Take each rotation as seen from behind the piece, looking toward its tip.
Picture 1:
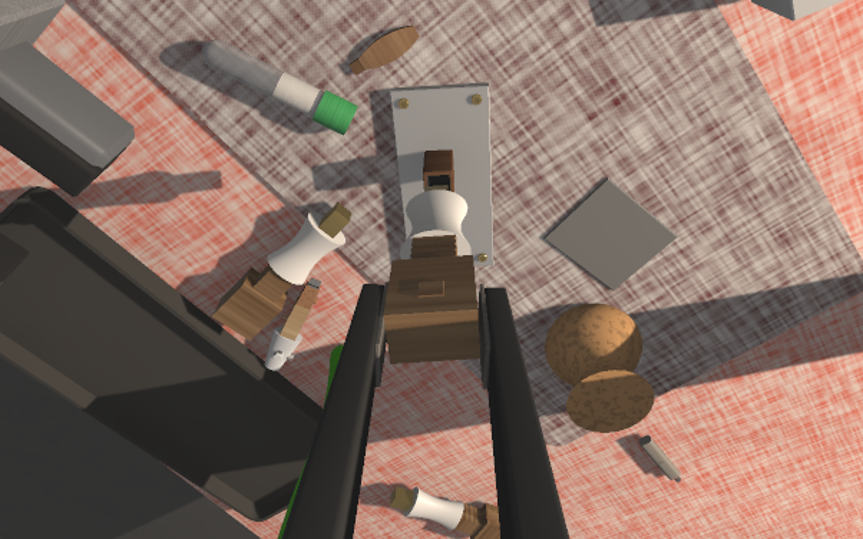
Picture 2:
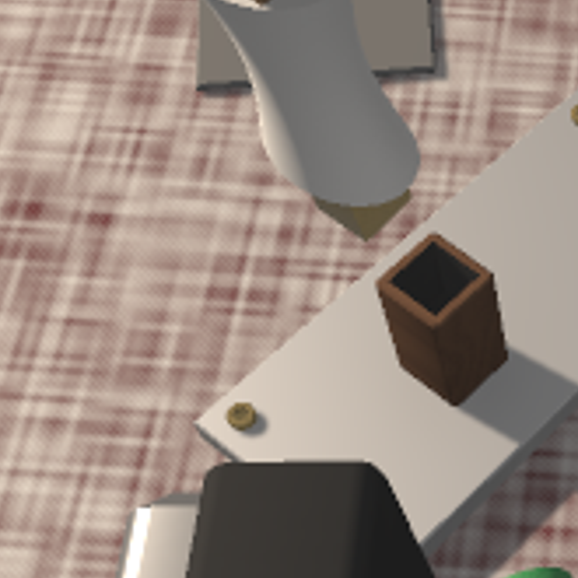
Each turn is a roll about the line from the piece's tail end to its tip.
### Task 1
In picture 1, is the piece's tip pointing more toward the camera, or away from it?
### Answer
away

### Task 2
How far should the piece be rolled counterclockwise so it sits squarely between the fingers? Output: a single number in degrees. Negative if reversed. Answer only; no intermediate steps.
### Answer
-6

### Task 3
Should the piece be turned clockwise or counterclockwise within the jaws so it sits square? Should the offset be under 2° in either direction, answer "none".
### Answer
clockwise

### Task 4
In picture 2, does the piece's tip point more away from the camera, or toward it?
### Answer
away
